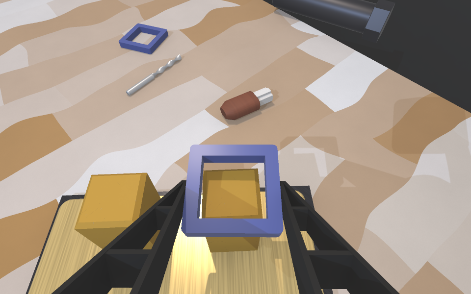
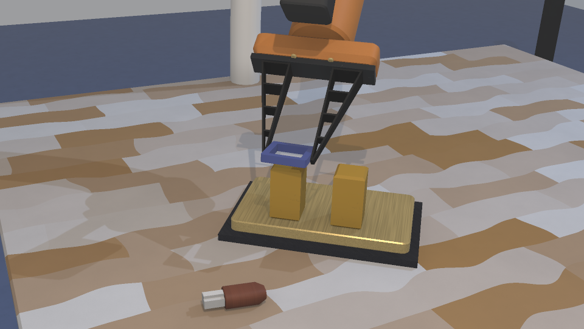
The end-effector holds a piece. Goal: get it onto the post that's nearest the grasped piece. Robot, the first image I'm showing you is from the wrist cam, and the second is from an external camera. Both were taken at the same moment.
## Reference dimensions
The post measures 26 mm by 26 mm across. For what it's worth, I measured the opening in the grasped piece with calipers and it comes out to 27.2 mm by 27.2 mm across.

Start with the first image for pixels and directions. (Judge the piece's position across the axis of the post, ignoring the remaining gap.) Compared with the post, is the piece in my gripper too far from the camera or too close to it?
It's too close to the camera.
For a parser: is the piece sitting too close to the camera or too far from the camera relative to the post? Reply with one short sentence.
It is too close to the camera.
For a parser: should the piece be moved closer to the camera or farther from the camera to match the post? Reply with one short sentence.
It should be moved farther from the camera.
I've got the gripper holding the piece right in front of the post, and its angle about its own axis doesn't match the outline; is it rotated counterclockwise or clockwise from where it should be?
It's rotated 2.9° clockwise from where it should be.
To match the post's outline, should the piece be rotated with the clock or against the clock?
against
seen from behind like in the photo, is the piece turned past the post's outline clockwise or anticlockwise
clockwise
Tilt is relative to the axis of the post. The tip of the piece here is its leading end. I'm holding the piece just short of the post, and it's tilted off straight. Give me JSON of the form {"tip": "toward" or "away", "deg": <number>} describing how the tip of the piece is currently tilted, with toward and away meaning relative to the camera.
{"tip": "away", "deg": 5.6}
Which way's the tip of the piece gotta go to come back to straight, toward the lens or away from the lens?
Toward
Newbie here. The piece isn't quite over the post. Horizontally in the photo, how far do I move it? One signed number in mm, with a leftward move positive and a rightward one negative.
+1 mm
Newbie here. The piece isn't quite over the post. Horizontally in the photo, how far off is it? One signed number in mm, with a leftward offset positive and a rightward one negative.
-1 mm
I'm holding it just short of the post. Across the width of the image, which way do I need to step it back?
To the left.
